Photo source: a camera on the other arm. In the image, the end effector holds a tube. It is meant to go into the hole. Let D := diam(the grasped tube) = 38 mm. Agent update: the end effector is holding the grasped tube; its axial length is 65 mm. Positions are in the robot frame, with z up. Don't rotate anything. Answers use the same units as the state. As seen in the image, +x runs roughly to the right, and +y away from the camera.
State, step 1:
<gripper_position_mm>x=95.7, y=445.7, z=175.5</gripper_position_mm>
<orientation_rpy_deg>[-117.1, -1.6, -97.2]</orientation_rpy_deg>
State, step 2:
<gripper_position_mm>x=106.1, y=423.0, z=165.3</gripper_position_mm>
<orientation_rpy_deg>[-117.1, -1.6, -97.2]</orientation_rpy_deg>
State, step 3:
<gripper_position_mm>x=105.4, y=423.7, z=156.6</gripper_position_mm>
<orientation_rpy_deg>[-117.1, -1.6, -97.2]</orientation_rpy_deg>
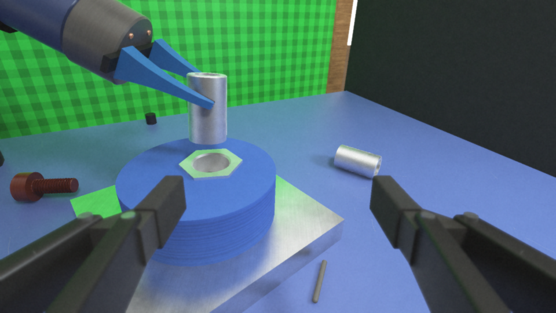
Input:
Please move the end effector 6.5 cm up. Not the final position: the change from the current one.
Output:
x=0.0, y=0.0, z=65.0
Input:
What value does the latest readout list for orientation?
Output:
[-117.1, -1.6, -97.2]
